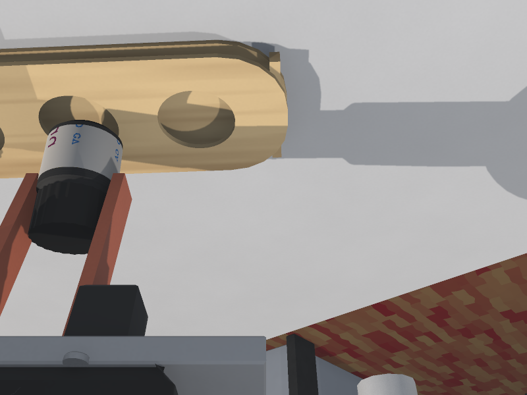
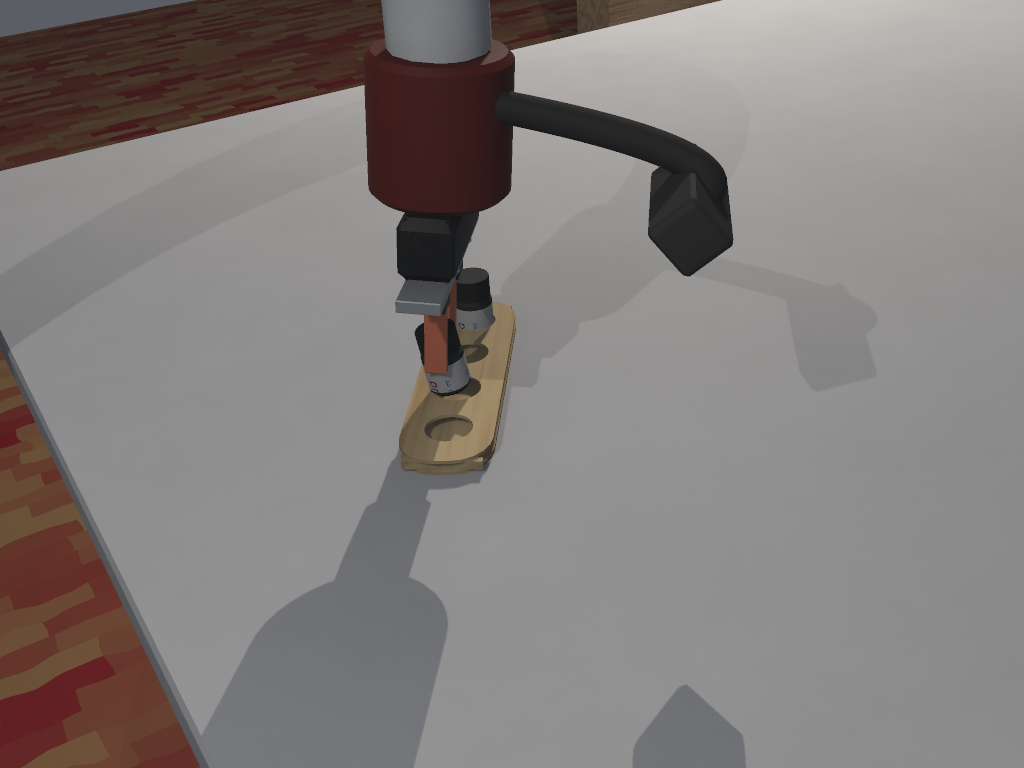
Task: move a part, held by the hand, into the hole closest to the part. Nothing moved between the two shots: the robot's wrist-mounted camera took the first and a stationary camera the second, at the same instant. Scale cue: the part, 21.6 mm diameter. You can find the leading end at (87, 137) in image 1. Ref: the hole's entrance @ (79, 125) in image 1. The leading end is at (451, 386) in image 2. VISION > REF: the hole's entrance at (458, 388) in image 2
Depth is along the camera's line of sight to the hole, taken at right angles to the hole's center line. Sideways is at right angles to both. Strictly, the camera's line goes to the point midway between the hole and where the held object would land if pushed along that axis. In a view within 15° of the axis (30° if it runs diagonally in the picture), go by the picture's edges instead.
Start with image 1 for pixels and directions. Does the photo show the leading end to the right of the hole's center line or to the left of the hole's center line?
right
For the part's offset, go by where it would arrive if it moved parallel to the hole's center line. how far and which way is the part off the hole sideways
3.1 mm right
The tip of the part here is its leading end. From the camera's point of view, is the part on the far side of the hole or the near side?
The far side
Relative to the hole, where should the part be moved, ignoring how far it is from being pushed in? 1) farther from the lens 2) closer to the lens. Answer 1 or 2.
2
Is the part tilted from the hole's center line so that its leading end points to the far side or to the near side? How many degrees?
near side, 7°
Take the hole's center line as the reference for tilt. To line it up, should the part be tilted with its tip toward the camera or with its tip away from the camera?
Tilt it 7° with its tip away from the camera.
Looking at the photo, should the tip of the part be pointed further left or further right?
It should be pointed further right.
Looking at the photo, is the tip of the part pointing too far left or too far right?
It's pointing too far left.
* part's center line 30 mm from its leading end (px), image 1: (71, 225)
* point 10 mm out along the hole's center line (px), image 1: (71, 149)
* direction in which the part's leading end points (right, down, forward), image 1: [-0.04, -0.86, 0.51]
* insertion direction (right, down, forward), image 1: [-0.02, -0.78, 0.63]
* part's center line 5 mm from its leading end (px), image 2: (449, 378)
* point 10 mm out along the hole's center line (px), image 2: (456, 371)
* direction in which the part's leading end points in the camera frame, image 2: [0.21, 0.83, 0.51]
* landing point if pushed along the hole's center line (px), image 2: (451, 390)
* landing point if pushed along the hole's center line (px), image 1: (88, 132)
